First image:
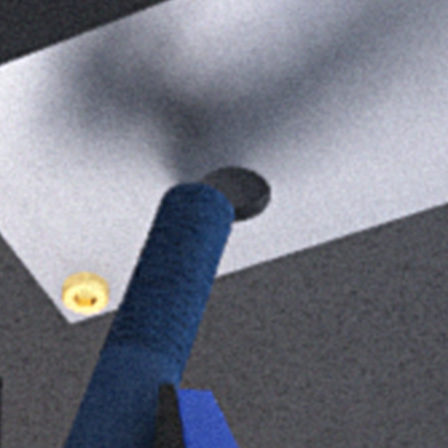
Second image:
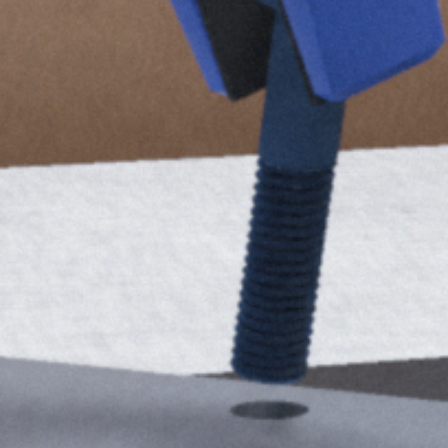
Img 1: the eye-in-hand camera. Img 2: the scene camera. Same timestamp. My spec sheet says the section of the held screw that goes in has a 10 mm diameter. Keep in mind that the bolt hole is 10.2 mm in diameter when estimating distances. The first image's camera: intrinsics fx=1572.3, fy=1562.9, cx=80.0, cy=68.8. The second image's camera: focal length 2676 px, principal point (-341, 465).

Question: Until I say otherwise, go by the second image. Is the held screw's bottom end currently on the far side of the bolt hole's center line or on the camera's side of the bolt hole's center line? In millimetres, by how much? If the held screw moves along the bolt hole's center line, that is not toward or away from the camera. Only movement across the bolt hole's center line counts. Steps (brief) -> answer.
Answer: The second image: tip at (268, 369), bolt hole at (269, 410)
The first image: tip at (198, 209), bolt hole at (233, 194)
Let g be the gap along the axis, d the offset away from the second image's camera, and s the offset to the right in the second image
s ≈ -0.1 mm
In the second image it looks 5.2 mm out along the axis: 0.97 g + 0.24 d = 5.2
In the first image it looks -4.5 mm across the axis (right is positive): 0.77 d - 0.64 s = -4.5
Solving: g = 6.8 mm, d = -5.9 mm
So: camera's side, 5.9 mm
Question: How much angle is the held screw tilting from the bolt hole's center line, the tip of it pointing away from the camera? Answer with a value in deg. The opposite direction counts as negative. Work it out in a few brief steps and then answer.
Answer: If it were straight, the held screw would be seen about 77° from end-on
It's seen about 65° from end-on
Its tail end leans 77 - 65 = 12° towards the camera, so its tip points away from the camera
So: 12
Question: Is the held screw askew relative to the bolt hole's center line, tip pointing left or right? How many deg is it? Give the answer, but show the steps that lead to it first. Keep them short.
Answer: Tip at (268, 369)
30 mm back along its center line: (298, 148)
If it were straight, that would be at (267, 135)
The difference has a component of 30.4 px right
At about 8.3 px/mm, that's 30.4 / 8.3 = 3.7 mm
Its tail end leans asin(3.7 / 30) = 7° that way, so its tip points left
So: left, 7°
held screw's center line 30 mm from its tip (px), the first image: (135, 379)
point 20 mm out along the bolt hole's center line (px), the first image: (234, 305)
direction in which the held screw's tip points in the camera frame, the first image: [0.29, -0.58, 0.76]
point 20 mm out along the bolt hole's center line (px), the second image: (268, 259)
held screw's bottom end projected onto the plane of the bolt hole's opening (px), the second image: (268, 421)
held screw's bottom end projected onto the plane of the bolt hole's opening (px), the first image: (198, 173)
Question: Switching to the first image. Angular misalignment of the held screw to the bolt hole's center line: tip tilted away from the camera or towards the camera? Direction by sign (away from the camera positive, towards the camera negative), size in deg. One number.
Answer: 2
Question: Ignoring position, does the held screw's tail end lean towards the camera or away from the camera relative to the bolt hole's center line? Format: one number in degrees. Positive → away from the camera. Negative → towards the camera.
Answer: -2
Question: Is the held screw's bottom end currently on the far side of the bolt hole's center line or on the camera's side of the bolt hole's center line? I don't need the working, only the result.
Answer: camera's side
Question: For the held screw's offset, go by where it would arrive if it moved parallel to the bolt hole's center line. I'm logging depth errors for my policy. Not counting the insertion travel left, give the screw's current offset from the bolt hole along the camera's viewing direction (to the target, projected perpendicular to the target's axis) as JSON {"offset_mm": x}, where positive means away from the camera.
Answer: {"offset_mm": -3.8}
